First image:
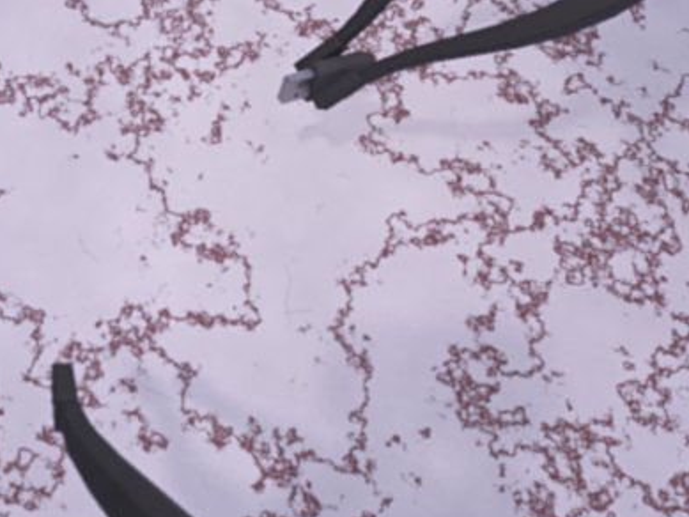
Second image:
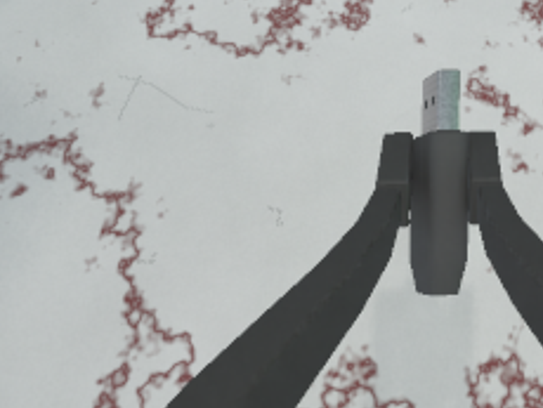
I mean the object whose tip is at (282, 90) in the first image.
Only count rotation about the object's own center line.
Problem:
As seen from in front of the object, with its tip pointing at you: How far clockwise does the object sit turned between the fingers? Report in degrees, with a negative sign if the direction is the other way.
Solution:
-16
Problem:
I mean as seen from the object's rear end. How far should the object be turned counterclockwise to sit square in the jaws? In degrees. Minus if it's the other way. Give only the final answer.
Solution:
16
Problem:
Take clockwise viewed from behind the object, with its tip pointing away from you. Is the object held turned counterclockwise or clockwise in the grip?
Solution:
Clockwise
